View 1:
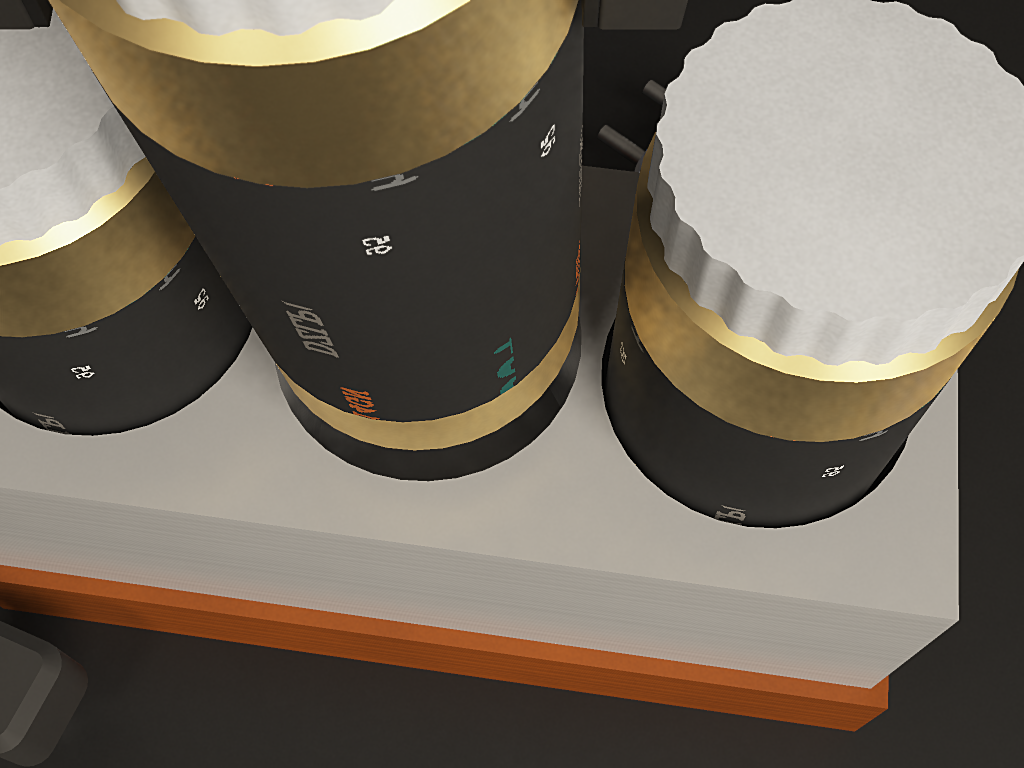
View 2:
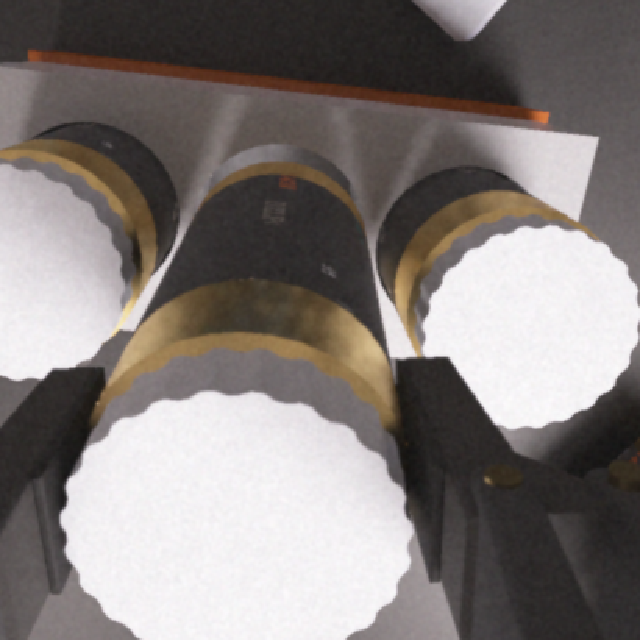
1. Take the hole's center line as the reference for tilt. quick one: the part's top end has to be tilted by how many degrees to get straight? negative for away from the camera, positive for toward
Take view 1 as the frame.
-5°
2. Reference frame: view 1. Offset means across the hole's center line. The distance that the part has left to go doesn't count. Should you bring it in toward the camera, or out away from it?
Out away from it
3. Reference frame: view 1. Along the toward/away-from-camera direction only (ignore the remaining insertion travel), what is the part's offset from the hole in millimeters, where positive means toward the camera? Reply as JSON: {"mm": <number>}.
{"mm": 1.0}
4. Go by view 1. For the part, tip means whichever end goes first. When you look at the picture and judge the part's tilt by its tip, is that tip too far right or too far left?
The tip is too far right.
